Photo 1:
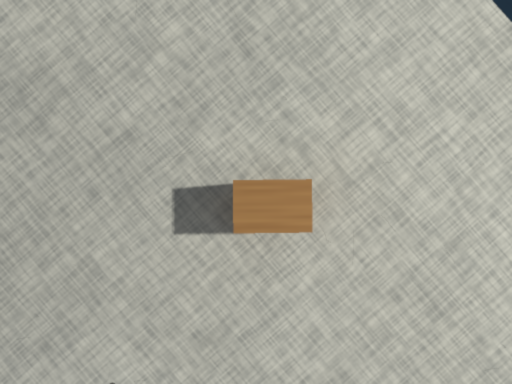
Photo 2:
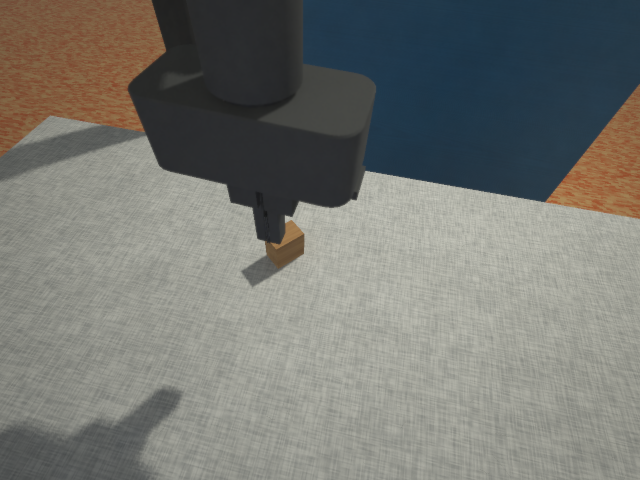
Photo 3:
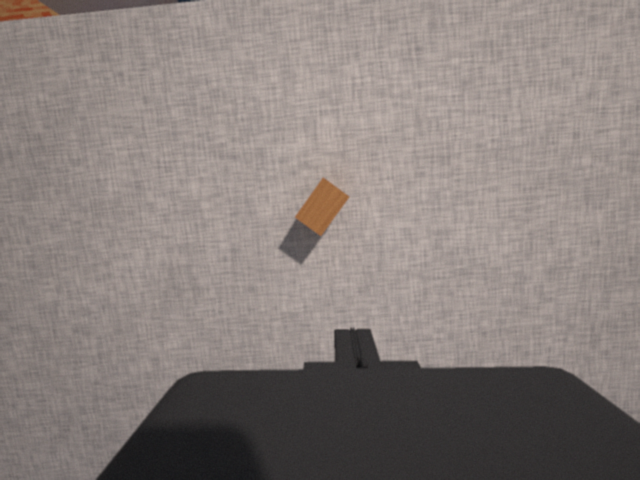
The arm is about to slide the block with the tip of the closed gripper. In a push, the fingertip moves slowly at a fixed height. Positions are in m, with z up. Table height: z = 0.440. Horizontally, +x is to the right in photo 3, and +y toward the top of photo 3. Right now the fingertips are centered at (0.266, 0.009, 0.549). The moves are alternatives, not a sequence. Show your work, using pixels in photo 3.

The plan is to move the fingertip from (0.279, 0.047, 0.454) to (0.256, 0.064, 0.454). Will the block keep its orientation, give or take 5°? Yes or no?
Center of mass: (322, 206)
Path: (361, 233) to (330, 211)
The line of the push goes through the center of mass.
That leaves almost no lever to turn it.
Answer: Yes

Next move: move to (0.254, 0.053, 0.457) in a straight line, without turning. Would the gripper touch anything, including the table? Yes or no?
Path of the gripper's tip: (352, 340) to (327, 226)
Height above the table: 0.109 m to 0.017 m
After 0.085 m, a finger hits the block at (323, 232).
Answer: Yes

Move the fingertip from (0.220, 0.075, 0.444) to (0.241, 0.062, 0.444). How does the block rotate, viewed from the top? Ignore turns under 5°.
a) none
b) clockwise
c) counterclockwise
Center of mass: (322, 206)
Path: (282, 195) to (310, 213)
Looking along the push, its line passes 0.010 m right of the center of mass.
Pushing on the right turns it counterclockwise.
Answer: c

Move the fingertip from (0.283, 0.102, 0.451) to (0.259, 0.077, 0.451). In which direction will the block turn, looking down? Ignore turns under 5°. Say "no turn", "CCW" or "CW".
Center of mass: (322, 206)
Path: (368, 158) to (334, 193)
The line of the push goes through the center of mass.
That leaves almost no lever to turn it.
Answer: no turn

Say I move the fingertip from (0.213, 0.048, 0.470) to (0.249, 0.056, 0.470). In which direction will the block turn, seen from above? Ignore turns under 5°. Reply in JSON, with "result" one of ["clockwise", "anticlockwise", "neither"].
Center of mass: (322, 206)
Path: (269, 236) to (320, 224)
Looking along the push, its line passes 0.012 m right of the center of mass.
Pushing on the right turns it counterclockwise.
Answer: {"result": "anticlockwise"}

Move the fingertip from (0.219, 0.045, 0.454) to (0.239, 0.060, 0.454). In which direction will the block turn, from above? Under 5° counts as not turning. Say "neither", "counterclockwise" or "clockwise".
Center of mass: (322, 206)
Path: (280, 237) to (307, 216)
Looking along the push, its line passes 0.001 m left of the center of mass.
That leaves almost no lever to turn it.
Answer: neither
